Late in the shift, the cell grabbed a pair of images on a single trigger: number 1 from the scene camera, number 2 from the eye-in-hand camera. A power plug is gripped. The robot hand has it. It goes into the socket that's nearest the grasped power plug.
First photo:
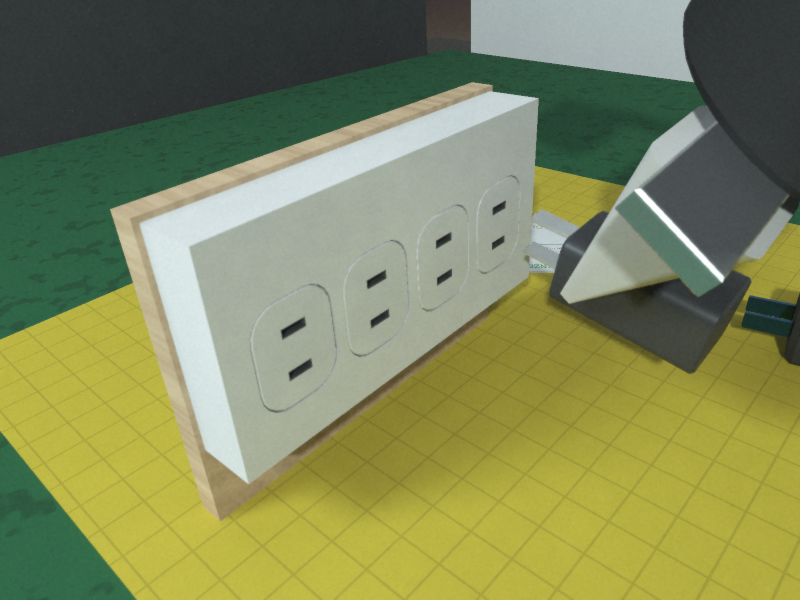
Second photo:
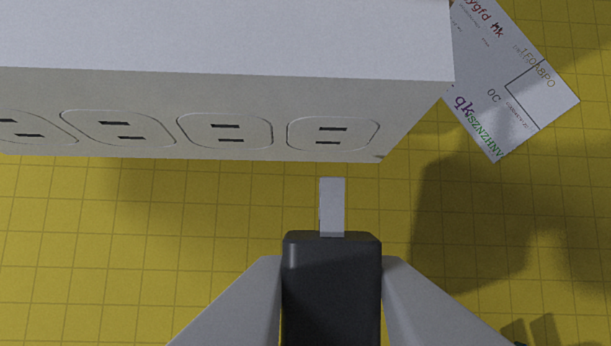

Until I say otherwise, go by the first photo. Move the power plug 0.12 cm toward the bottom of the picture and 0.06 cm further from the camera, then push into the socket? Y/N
No. Swing the power plug's rear end 10° toward the top of the picture and 6° nearer to the camera, pivoting on its tip. Turn it 3° clockwise, as seen from its rear end. Then make that move, and slide it straight in.
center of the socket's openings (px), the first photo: [498, 225]
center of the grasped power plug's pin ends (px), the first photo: [531, 230]
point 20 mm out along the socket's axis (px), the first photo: [551, 240]
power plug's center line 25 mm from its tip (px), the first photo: [600, 265]
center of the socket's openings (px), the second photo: [330, 136]
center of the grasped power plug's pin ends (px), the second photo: [331, 177]
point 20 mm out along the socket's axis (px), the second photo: [330, 204]
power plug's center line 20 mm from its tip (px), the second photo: [330, 248]
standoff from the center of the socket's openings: 1.25 cm
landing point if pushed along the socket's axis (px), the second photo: [331, 134]
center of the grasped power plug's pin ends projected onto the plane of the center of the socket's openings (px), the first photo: [498, 221]
